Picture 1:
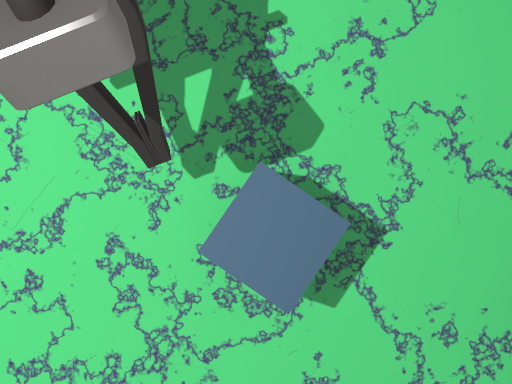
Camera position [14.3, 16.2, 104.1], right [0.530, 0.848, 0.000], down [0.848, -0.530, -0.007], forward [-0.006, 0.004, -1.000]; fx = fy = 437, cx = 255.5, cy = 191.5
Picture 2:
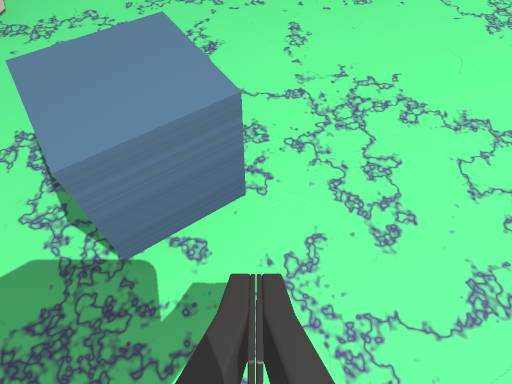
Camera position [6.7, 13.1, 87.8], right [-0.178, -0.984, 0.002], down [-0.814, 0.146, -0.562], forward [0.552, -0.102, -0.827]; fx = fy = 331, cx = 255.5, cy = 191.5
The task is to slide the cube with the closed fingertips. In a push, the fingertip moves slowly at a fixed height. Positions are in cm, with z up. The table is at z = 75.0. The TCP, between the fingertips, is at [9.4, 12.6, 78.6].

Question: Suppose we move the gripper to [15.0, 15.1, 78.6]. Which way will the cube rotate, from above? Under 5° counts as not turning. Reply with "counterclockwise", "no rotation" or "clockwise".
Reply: no rotation

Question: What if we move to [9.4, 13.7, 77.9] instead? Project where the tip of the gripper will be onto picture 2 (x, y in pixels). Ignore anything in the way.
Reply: [218, 309]

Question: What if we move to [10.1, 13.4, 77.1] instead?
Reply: [228, 293]

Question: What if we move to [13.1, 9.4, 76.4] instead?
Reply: [317, 208]
